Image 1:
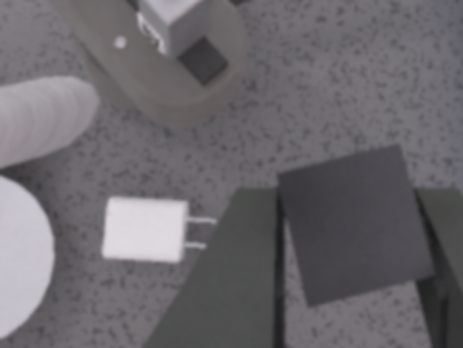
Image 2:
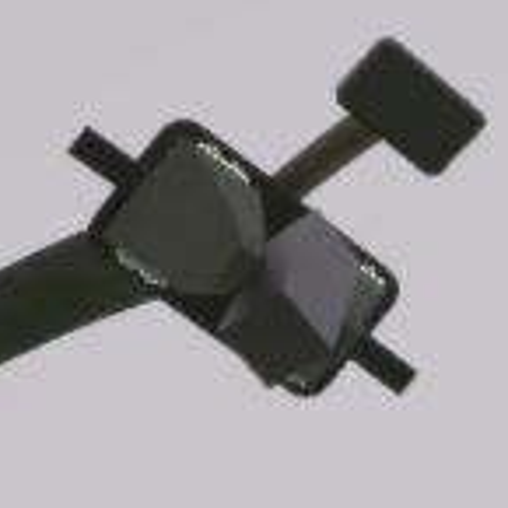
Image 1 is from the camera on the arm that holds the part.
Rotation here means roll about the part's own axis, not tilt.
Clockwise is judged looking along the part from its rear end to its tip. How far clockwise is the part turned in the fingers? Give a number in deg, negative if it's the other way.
-14
